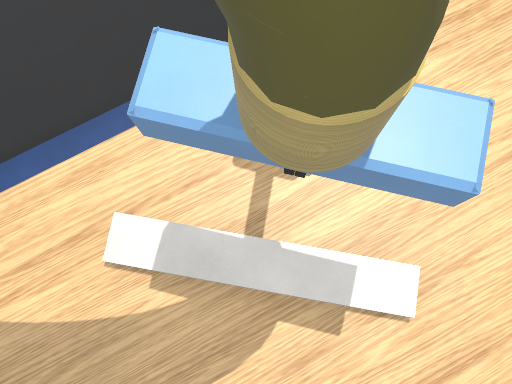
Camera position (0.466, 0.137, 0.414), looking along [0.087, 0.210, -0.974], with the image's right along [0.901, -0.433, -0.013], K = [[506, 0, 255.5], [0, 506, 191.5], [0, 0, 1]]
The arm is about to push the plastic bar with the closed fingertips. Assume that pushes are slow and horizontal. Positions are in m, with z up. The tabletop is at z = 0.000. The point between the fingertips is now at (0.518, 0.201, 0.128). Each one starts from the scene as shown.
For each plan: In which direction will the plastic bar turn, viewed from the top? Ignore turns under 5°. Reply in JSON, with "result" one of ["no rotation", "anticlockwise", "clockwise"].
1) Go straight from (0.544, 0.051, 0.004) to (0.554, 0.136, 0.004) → {"result": "anticlockwise"}
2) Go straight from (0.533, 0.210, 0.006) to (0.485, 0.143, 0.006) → {"result": "clockwise"}
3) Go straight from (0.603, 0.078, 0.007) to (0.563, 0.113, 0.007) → {"result": "no rotation"}
